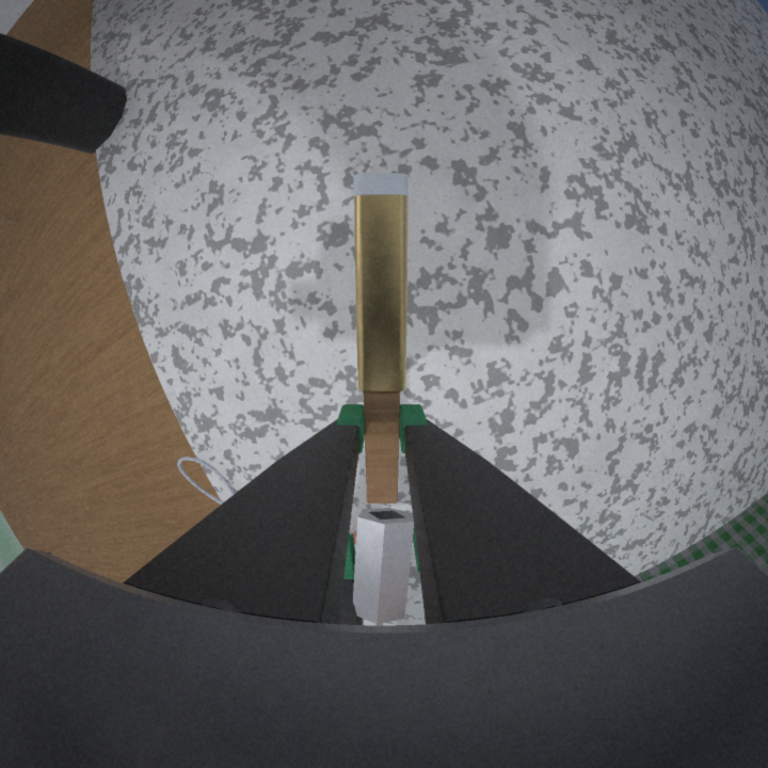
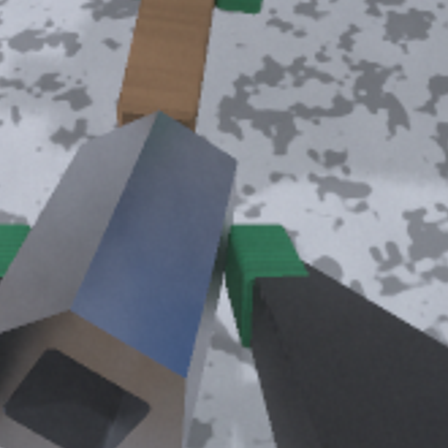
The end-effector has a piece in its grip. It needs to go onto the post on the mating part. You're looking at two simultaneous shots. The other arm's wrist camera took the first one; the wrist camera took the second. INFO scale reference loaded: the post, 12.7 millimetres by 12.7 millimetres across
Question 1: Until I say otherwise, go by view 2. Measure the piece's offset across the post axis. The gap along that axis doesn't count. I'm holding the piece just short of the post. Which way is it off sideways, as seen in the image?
Right.
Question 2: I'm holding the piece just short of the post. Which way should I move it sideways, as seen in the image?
Left.
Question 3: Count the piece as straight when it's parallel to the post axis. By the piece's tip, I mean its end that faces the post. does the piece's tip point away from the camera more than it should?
yes
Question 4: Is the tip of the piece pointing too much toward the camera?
No
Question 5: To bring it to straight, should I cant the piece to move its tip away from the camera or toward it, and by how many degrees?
Tip toward the camera, 28°
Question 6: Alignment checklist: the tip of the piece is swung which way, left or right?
right
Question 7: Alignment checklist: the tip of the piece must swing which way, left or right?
left
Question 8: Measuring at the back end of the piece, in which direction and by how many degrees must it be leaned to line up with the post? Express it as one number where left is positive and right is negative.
-6°
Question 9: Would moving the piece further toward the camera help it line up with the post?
No
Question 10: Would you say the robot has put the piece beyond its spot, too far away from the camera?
No
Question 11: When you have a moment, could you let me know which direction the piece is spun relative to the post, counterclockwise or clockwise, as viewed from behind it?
Clockwise
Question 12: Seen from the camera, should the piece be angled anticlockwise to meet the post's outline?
Yes
